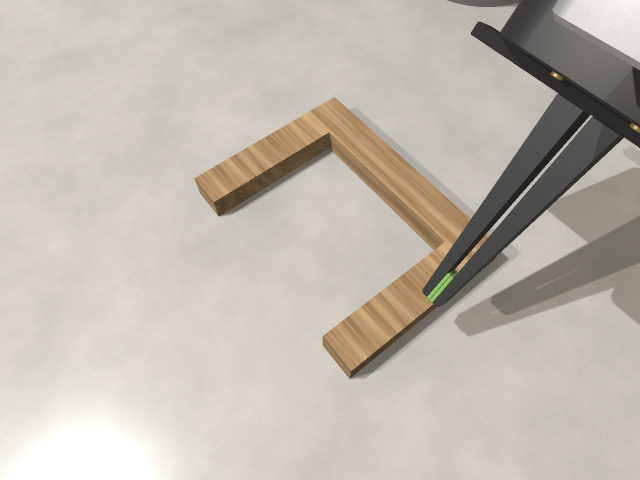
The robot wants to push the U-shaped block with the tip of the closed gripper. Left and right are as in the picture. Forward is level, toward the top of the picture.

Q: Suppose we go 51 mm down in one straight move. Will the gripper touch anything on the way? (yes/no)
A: yes
